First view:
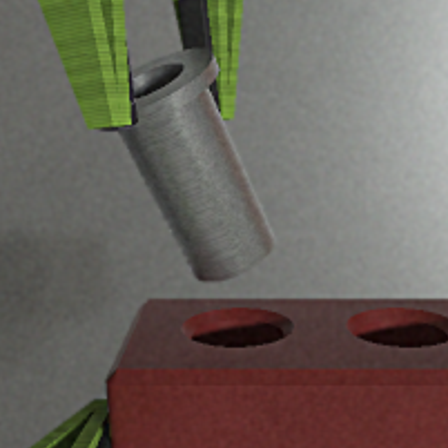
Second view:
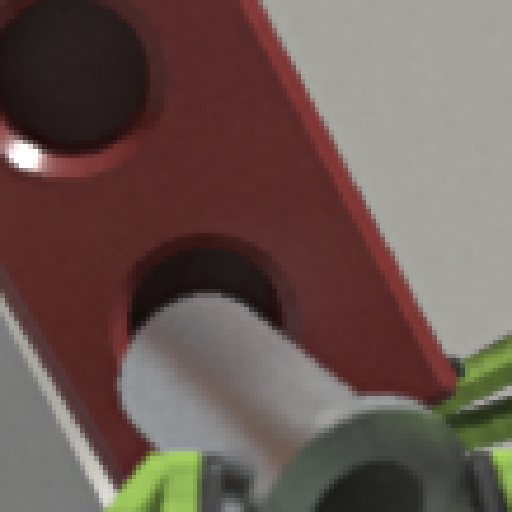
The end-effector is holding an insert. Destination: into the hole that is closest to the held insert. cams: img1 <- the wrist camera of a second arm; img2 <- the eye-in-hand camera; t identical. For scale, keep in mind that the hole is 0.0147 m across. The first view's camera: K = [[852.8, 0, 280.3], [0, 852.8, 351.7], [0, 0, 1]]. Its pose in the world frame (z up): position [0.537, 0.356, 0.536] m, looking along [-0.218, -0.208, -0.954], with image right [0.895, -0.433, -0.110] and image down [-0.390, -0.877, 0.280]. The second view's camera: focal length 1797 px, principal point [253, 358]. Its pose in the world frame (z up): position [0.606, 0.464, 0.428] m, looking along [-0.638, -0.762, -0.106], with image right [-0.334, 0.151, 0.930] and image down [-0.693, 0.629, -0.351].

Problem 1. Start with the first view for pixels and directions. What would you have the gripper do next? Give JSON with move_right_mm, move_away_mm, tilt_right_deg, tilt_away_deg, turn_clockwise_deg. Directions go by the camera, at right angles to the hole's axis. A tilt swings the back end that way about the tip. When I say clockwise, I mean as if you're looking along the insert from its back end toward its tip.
{"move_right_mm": 0.5, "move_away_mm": -2.2, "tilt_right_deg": 22, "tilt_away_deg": 14, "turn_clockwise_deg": 0}
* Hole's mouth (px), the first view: [237, 326]
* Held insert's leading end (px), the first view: [233, 254]
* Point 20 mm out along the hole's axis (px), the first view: [235, 200]
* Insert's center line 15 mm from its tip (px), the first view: [192, 171]
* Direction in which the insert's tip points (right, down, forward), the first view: [0.36, 0.74, 0.57]
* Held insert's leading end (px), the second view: [194, 370]
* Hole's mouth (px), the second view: [206, 326]
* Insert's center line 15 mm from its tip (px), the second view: [275, 442]
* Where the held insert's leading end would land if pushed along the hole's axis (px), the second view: [188, 343]
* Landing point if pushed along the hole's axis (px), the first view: [234, 321]
